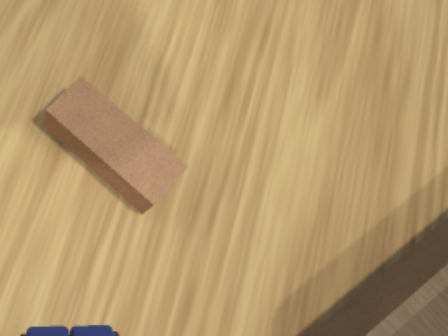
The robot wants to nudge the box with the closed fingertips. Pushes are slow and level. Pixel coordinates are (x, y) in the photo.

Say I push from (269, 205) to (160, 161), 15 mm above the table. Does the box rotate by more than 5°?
No
